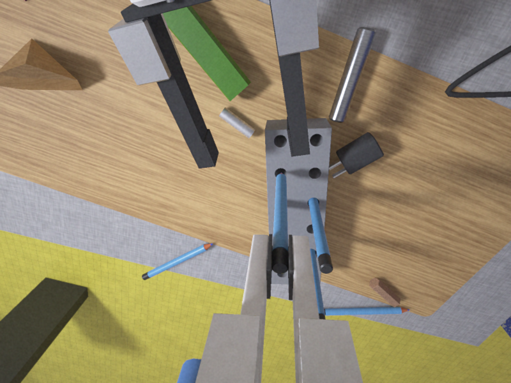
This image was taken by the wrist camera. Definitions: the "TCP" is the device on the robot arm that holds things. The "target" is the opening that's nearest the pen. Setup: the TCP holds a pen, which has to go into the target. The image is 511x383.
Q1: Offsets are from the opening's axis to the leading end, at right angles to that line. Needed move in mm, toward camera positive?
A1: -2.5 mm
